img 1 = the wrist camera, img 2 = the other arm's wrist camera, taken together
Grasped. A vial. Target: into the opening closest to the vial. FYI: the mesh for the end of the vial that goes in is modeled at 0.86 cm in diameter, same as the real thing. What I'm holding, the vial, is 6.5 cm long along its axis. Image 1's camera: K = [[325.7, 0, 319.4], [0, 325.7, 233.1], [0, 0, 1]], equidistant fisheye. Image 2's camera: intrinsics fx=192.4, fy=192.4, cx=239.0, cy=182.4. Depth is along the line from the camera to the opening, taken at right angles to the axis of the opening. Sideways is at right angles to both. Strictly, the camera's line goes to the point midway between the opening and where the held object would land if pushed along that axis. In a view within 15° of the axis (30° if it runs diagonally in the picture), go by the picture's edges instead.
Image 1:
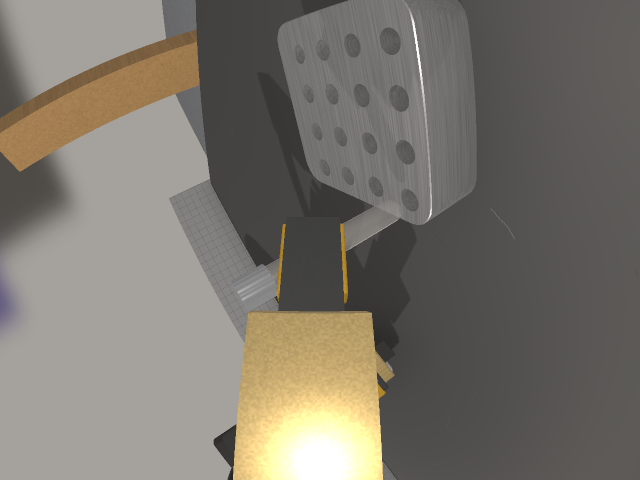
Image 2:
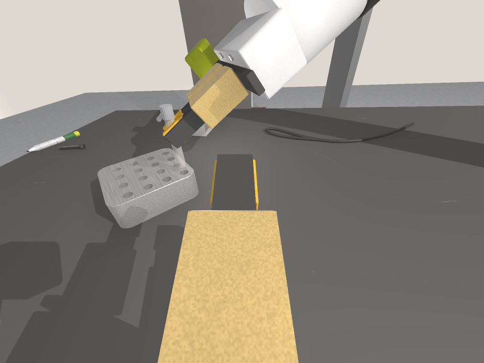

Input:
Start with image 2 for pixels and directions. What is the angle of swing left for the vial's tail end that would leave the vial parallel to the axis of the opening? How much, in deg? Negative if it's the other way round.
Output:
-0.3

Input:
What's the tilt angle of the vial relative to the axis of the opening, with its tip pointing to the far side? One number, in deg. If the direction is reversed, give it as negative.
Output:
0.6
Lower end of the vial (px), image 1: [398, 206]
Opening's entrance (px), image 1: [409, 200]
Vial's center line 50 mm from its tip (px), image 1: [280, 273]
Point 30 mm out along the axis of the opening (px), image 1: [348, 235]
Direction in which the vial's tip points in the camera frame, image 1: [0.82, -0.45, 0.36]
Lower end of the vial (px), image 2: [182, 167]
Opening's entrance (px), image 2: [184, 172]
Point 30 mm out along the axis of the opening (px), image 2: [177, 147]
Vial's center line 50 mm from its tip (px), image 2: [169, 122]
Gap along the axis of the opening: 6.1 mm
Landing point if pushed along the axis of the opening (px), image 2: [183, 172]
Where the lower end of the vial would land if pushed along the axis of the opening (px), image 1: [409, 199]
